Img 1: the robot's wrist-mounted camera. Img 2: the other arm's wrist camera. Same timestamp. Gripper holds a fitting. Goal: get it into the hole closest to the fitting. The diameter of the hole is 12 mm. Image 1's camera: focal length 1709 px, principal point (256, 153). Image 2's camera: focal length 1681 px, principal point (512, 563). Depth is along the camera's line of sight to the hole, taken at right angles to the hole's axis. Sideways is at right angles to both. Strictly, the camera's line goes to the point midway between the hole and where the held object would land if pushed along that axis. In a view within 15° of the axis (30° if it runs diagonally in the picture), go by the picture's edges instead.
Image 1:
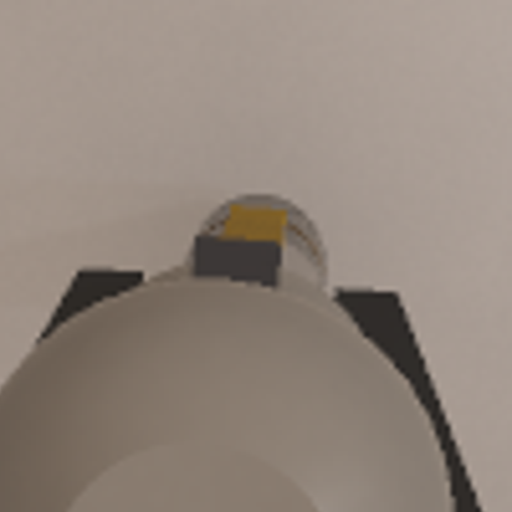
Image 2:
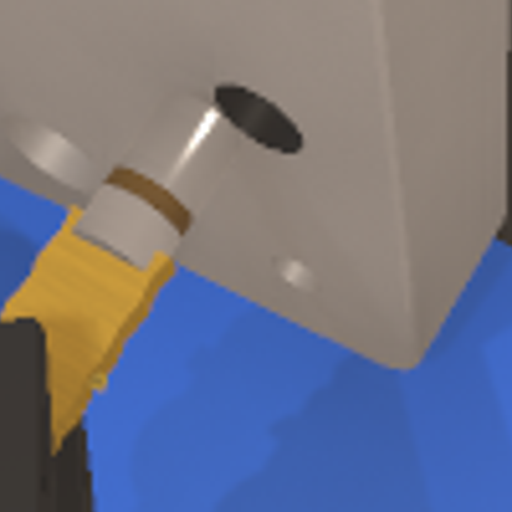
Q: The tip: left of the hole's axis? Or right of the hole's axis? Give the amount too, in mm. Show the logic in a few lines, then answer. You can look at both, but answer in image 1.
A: Tip at (259, 258), hole at (249, 315)
Gap along the axis ≈ 3.1 mm
Pushed straight in, it lands at (258, 250)
Its miss has a component of 8.5 px right
Scale that way ≈ 12.09 px/mm
Offset = 8.5 / 12.09 = 0.7 mm
Answer: Right, 0.7 mm

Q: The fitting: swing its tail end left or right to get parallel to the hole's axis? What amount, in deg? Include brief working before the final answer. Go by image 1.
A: Tip at (259, 258)
50 mm back along its center line: (226, 424)
If it were straight, that would be at (280, 454)
The difference has a component of 53.9 px left
At about 19.36 px/mm, that's 53.9 / 19.36 = 2.8 mm
Its tail end leans asin(2.8 / 50) = 3° that way, so its tip points right
Answer: Right, 3 degrees

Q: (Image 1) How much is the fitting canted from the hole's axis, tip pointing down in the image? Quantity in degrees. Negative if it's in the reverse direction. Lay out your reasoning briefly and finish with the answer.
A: Tip at (259, 258)
50 mm back along its center line: (226, 424)
If it were straight, that would be at (280, 454)
The difference has a component of 30.0 px up in the image
At about 18.7 px/mm, that's 30.0 / 18.7 = 1.6 mm
Its tail end leans asin(1.6 / 50) = 2° that way, so its tip points down in the image
Answer: 2

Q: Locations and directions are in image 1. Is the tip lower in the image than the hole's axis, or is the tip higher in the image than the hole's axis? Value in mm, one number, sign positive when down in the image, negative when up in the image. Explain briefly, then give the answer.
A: Tip at (259, 258), hole at (249, 315)
Gap along the axis ≈ 3.1 mm
Pushed straight in, it lands at (258, 250)
Its miss has a component of 65.0 px up in the image
Scale that way ≈ 11.84 px/mm
Offset = 65.0 / 11.84 = 5.5 mm
Answer: -5.5
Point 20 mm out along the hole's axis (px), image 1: (254, 382)
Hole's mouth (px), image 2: (258, 119)
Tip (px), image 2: (204, 119)
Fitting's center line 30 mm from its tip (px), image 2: (64, 329)
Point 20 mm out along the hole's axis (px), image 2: (170, 255)
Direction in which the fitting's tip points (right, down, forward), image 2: [0.49, -0.85, 0.20]
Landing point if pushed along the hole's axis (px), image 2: (217, 98)
